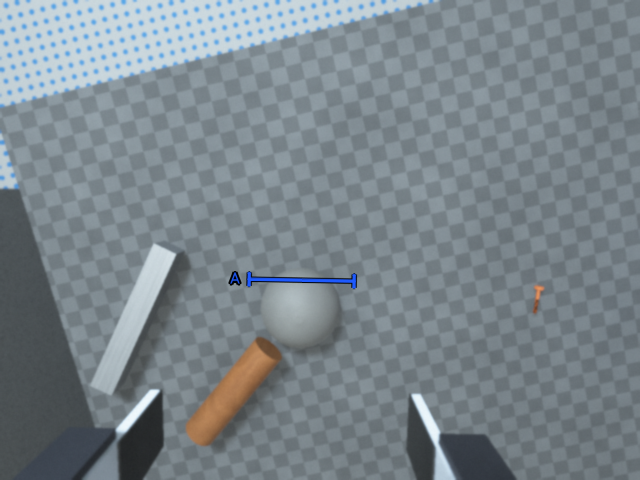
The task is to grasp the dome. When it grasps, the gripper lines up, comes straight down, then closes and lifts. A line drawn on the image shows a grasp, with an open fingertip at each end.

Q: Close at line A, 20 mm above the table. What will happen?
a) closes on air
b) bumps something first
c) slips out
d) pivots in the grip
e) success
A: c
